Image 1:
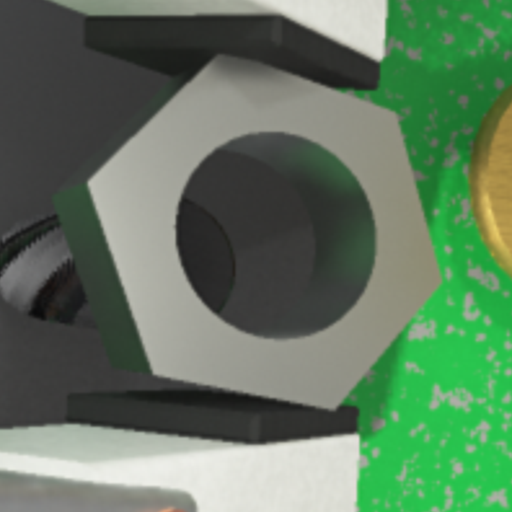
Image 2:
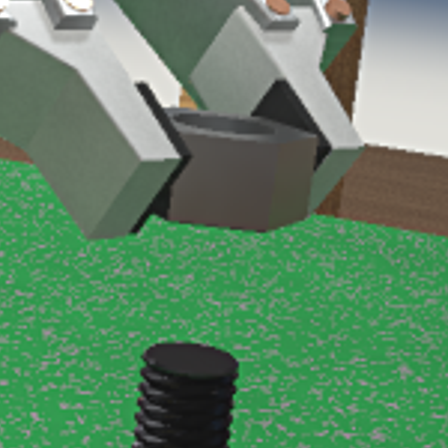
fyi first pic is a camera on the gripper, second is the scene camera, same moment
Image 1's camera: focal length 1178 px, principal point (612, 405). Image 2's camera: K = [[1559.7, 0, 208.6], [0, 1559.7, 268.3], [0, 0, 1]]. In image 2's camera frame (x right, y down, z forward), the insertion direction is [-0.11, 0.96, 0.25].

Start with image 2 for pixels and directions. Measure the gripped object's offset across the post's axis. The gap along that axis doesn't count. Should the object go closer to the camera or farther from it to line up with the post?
Closer
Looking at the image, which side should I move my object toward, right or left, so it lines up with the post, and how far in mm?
Left, 0.6 mm
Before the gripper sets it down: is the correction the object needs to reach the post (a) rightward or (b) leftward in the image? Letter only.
b
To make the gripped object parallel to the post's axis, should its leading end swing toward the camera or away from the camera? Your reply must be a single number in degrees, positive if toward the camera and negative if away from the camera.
-0.9
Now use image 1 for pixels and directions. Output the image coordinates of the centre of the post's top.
(164, 266)
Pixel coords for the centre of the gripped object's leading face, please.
(226, 243)
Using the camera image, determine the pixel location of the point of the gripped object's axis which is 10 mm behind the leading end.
(265, 238)
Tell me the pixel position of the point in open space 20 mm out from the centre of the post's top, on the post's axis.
(223, 265)
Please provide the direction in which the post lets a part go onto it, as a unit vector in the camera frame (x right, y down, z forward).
[-0.58, -0.09, 0.81]
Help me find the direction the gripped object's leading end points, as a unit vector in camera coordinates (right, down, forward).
[-0.58, -0.07, 0.81]
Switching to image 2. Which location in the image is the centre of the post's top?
(191, 356)
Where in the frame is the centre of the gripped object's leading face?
(212, 210)
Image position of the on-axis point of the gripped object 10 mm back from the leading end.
(221, 147)
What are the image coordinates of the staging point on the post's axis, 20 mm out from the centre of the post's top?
(205, 234)
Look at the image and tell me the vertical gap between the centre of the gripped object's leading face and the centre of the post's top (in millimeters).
23.6
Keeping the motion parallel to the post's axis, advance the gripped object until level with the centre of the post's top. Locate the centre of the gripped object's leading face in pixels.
(195, 353)
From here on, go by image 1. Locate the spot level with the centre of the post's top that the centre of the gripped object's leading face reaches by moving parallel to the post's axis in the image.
(155, 248)
